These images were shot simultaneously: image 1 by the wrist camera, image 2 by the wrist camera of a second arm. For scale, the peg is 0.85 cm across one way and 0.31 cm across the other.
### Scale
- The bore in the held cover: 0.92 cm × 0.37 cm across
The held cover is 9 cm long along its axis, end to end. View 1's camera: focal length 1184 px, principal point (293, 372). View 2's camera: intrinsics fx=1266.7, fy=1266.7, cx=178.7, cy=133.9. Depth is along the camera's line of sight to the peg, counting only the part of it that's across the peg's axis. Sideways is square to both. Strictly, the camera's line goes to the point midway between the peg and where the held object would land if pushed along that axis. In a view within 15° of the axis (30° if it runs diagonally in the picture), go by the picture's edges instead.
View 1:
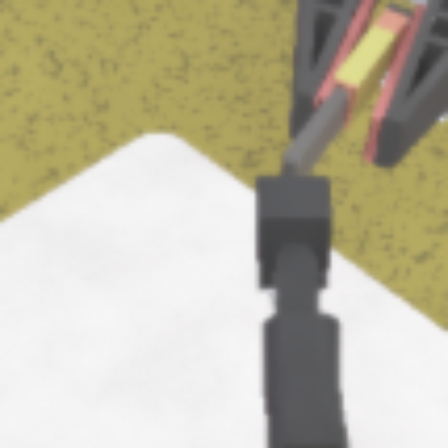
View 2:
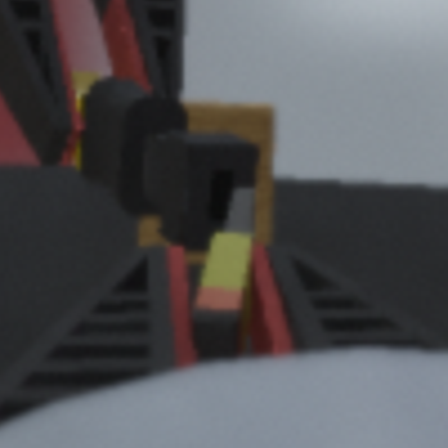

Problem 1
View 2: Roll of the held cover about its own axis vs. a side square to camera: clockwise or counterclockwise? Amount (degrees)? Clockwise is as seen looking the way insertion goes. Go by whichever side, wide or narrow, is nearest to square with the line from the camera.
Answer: 29 deg clockwise
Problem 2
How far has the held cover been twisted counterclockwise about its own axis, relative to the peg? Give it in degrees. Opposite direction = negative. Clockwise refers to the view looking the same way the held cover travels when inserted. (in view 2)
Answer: 6
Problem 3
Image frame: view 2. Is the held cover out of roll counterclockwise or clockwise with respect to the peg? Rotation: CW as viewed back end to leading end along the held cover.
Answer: Counterclockwise
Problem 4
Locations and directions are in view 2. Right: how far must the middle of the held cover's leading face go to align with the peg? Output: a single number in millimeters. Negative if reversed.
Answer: 4
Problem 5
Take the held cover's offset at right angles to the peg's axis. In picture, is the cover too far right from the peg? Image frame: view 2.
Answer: No
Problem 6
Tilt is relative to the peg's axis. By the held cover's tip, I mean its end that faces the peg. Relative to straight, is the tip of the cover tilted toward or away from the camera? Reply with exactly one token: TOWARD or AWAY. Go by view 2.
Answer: TOWARD
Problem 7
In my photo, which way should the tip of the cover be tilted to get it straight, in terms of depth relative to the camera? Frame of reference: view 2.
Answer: Away from the camera
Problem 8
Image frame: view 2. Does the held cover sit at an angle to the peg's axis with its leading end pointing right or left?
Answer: Right
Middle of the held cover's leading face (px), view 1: (291, 211)
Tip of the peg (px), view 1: (286, 178)
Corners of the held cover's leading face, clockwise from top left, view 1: (255, 174), (329, 173), (324, 246), (255, 247)
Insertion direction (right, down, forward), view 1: [0.41, -0.67, 0.62]
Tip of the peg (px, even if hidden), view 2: (245, 213)
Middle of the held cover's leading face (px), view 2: (220, 199)
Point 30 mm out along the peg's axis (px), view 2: (255, 162)
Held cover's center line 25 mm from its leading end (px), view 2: (166, 165)
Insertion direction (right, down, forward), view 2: [-0.11, 0.24, -0.96]
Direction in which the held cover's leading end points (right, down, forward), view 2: [0.36, 0.19, -0.92]
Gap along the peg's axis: 7 mm
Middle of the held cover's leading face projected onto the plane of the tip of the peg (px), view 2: (216, 213)
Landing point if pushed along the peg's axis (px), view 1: (308, 187)
